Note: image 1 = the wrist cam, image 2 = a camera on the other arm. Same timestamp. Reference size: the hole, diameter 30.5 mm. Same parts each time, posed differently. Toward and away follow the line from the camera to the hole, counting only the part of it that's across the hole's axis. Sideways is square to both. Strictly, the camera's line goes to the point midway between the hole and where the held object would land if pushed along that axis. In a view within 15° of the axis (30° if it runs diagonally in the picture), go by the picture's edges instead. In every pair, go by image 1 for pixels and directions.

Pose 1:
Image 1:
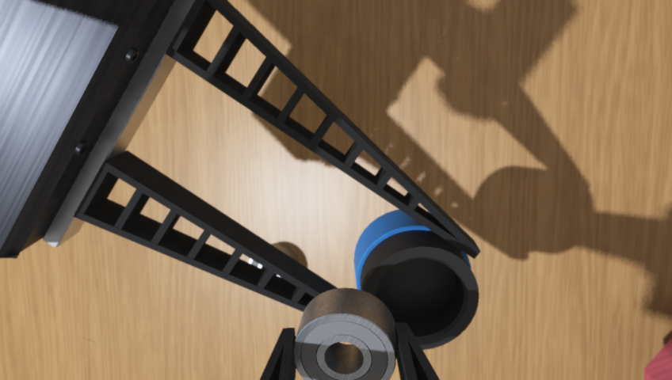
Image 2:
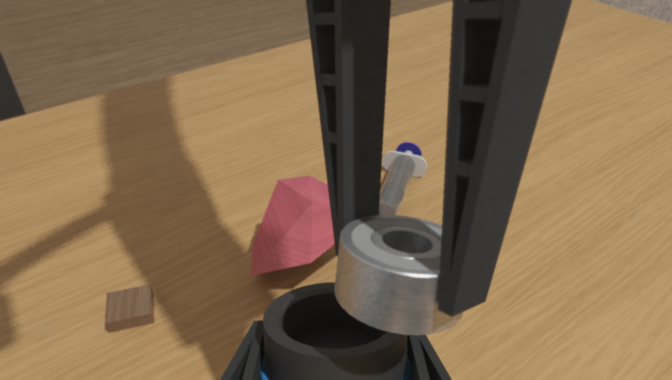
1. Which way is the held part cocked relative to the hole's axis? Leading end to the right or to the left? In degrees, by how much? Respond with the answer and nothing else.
right, 7 degrees
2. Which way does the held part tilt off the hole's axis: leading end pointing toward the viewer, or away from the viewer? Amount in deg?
toward, 1 degree
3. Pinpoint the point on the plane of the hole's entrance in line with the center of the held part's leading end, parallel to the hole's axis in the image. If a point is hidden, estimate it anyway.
(346, 301)
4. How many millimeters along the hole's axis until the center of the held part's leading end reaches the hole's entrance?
17.3 mm

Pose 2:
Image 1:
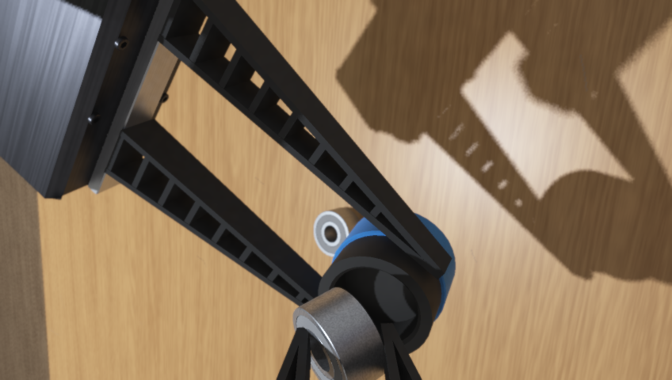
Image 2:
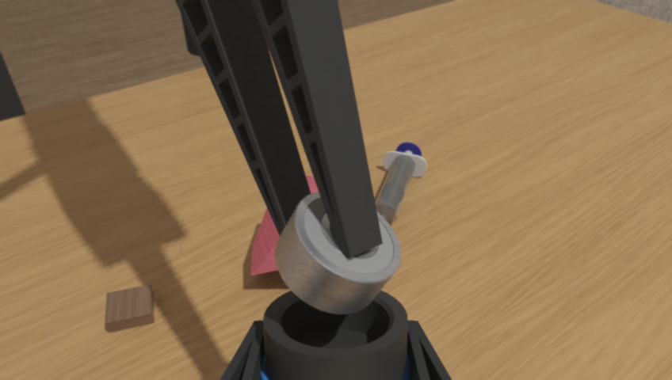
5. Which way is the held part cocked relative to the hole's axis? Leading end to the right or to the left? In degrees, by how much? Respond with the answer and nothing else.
right, 27 degrees
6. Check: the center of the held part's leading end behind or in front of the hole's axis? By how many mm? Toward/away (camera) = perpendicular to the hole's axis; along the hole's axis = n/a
in front, 2.4 mm
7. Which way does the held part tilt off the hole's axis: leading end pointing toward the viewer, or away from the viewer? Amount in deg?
toward, 22 degrees
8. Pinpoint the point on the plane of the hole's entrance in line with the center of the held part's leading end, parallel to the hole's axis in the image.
(372, 302)
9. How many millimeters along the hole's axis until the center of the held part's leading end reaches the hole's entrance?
15.8 mm

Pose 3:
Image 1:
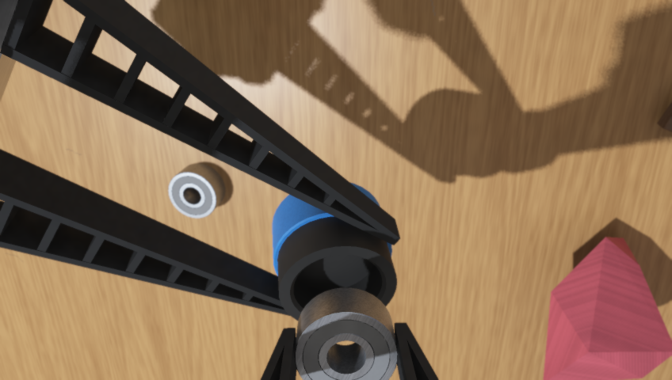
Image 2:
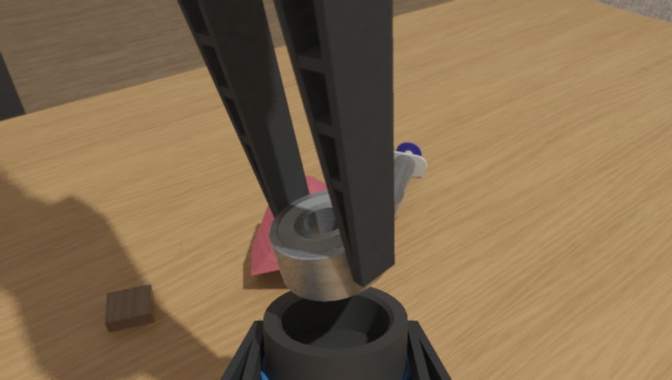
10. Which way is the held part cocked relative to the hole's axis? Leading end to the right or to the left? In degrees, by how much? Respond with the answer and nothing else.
right, 4 degrees
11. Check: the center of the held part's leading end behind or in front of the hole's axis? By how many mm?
behind, 0.2 mm
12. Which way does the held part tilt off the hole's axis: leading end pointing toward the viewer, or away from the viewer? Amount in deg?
away, 19 degrees
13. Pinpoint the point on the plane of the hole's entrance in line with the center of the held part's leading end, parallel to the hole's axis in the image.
(338, 290)
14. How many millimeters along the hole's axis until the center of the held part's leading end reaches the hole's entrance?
16.4 mm

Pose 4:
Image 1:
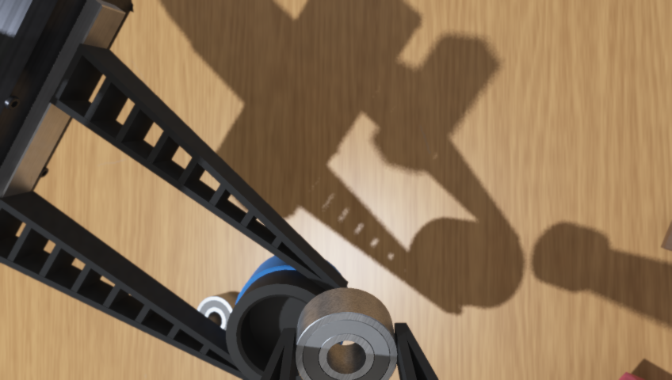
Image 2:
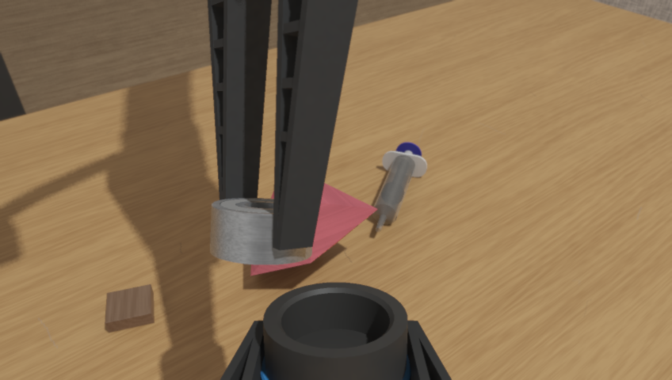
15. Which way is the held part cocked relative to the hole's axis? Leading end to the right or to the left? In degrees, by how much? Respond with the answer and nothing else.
left, 8 degrees
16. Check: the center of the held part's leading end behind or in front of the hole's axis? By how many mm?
in front, 16.8 mm
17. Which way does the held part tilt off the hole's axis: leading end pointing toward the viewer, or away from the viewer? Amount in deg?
toward, 7 degrees
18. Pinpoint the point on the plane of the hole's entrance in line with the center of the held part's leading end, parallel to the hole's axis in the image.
(347, 311)
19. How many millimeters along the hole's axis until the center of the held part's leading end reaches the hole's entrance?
13.9 mm

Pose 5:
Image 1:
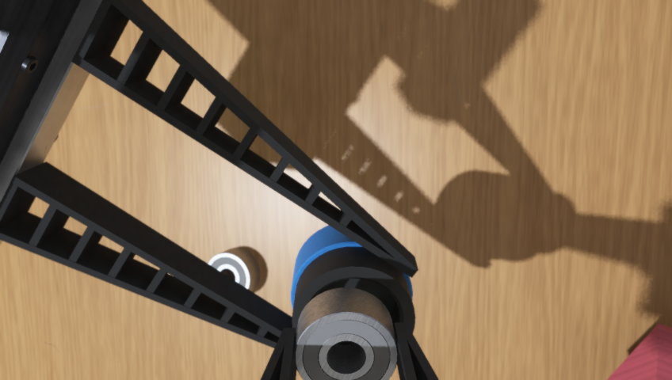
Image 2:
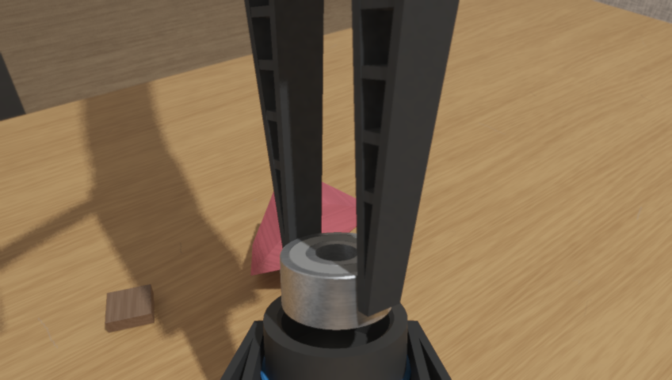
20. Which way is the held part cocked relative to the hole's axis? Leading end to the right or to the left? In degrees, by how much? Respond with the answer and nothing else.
0 degrees
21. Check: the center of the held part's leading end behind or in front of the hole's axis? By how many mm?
in front, 1.7 mm
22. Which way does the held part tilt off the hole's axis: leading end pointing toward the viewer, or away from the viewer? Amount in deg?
0 degrees
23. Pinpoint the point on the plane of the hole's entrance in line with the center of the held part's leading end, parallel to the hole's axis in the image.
(344, 318)
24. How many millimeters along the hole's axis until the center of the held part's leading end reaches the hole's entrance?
6.6 mm

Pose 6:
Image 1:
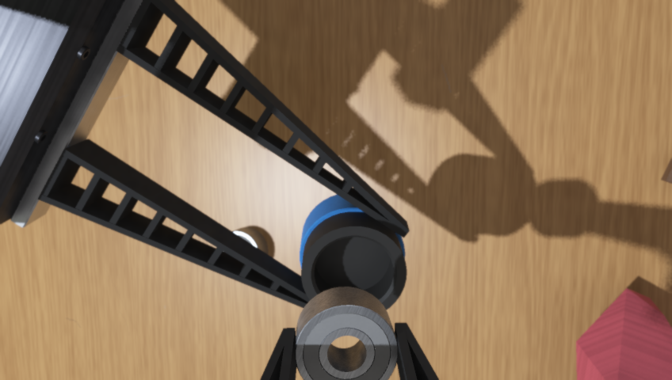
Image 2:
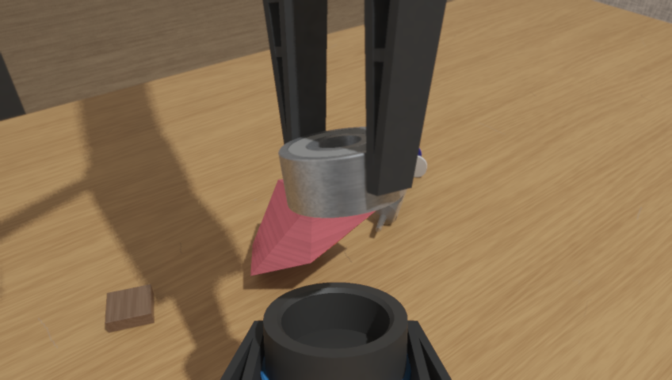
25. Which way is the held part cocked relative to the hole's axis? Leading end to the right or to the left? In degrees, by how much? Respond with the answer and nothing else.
left, 3 degrees
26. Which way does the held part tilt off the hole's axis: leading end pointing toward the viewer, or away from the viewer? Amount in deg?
away, 7 degrees
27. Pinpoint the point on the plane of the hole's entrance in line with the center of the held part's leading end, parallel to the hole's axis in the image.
(341, 275)
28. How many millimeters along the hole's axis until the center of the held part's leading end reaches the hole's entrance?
36.5 mm
